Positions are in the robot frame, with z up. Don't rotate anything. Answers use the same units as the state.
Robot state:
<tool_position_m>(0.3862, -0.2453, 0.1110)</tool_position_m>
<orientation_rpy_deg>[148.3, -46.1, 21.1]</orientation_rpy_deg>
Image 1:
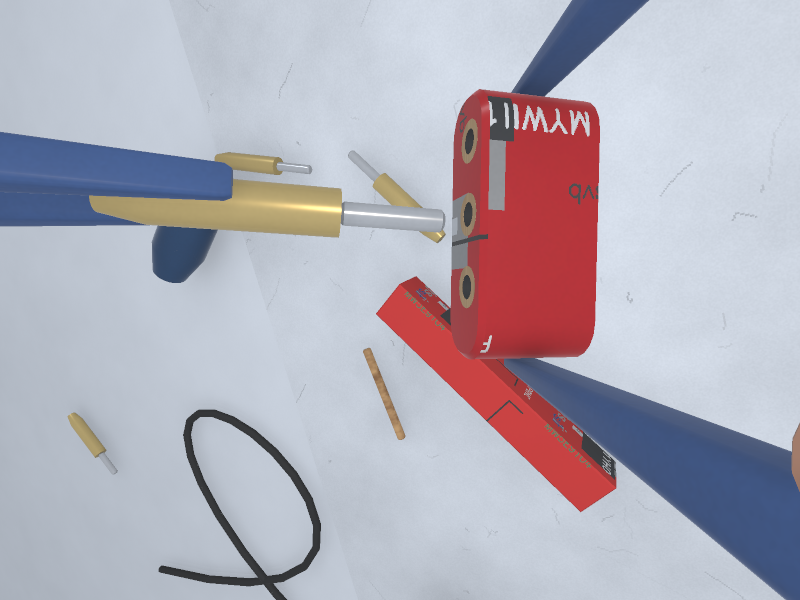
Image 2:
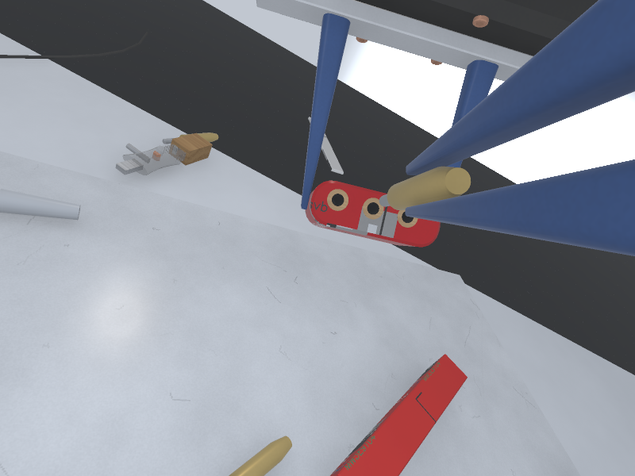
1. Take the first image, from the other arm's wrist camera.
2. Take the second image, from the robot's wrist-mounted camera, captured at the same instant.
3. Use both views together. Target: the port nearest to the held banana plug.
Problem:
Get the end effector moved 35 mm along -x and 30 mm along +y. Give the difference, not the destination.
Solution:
(-0.0350, 0.0300, 0.0000)
